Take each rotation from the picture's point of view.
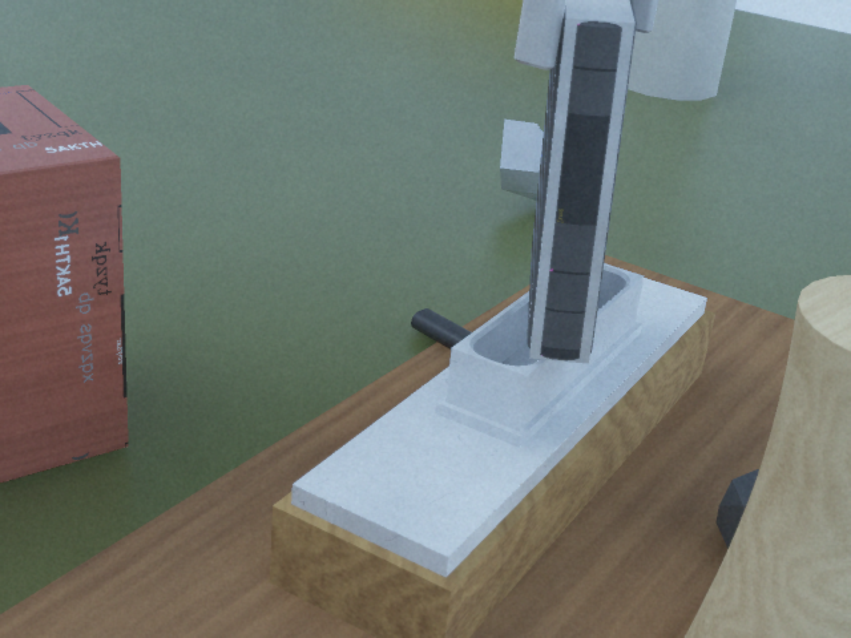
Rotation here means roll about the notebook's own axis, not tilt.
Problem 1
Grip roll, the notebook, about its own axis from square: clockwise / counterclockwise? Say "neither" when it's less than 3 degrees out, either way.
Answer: counterclockwise
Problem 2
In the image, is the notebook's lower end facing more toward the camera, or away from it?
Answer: away
